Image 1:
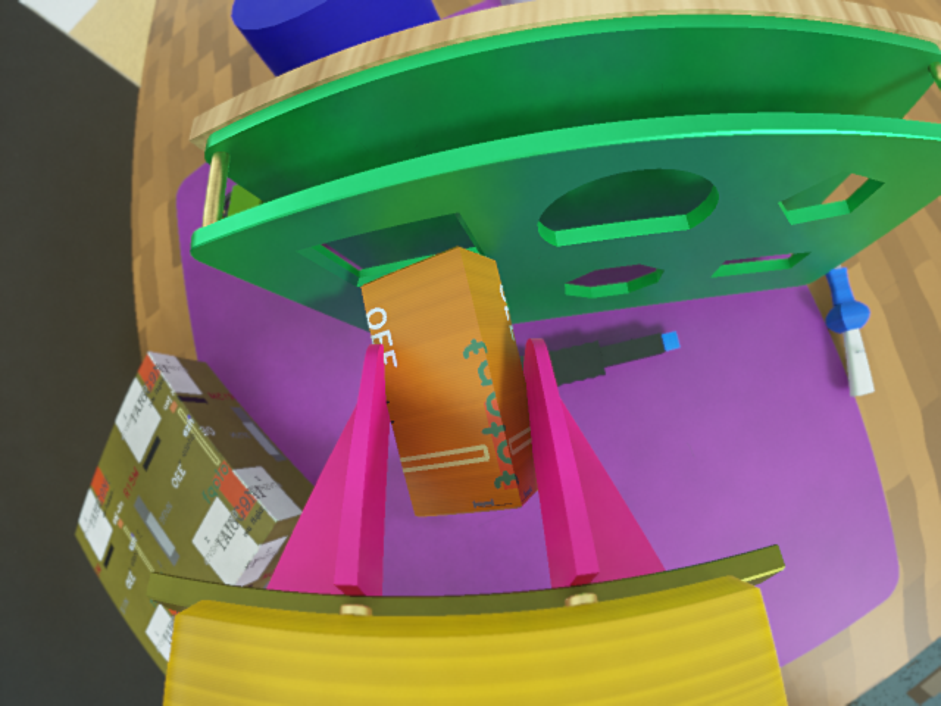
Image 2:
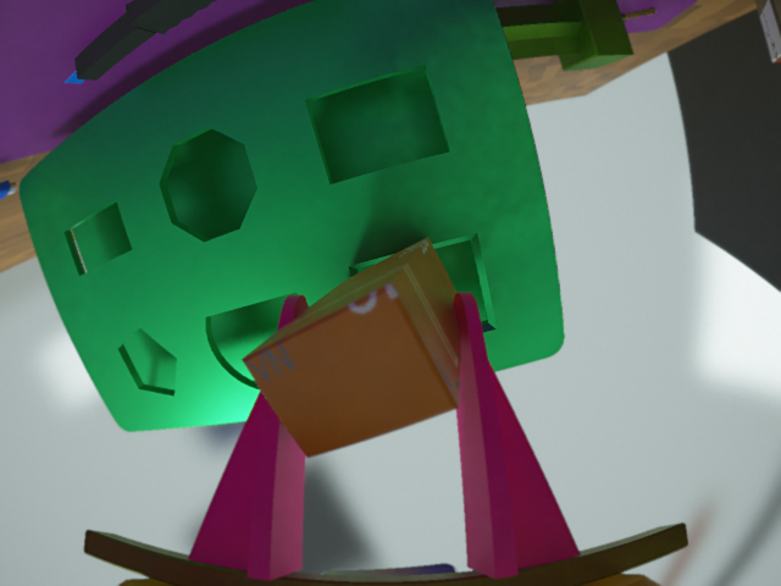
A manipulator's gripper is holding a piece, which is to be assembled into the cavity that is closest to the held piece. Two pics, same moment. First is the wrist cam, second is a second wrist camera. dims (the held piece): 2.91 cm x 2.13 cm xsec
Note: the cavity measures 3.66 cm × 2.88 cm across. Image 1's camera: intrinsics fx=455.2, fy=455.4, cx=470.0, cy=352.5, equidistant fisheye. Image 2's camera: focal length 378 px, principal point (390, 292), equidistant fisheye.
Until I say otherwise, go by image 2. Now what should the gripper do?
Swing the piece's tail end 7.8° right and 5.5° away from the camera, pivoting on its tip. Roll it 13.8° clockwise, as seen from its tail end. Shift the piece 7 mm right and 5 mm away from the camera. Then push it straight in.

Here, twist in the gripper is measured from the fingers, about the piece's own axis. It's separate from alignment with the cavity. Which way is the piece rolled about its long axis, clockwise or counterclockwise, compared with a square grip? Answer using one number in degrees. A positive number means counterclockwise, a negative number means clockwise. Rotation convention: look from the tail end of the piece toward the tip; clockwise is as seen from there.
28.2
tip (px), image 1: (428, 270)
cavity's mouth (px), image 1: (398, 255)
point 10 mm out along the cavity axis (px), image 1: (400, 293)
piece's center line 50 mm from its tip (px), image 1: (474, 460)
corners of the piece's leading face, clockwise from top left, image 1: (364, 284), (457, 246), (491, 258), (406, 290)
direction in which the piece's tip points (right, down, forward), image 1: [-0.23, -0.97, 0.07]
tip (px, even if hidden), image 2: (402, 289)
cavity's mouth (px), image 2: (425, 298)
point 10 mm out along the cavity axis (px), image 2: (427, 311)
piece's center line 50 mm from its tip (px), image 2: (359, 358)
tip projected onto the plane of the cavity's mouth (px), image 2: (402, 286)
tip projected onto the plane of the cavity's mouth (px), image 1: (427, 258)
